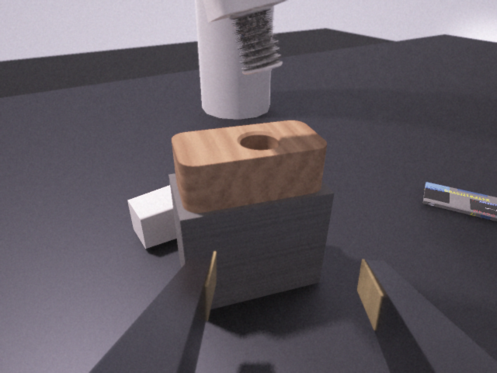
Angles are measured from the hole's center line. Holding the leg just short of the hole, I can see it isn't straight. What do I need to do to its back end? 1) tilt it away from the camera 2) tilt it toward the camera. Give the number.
2
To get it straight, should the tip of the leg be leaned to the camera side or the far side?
Lean it 7.4° to the far side.
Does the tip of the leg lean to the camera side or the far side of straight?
It leans to the camera side, by 7.4°.
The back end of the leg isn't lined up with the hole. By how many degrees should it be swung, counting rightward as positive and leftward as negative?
+14.4°
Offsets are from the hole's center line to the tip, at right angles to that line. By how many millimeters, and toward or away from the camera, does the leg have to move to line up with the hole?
1.9 mm away from the camera.
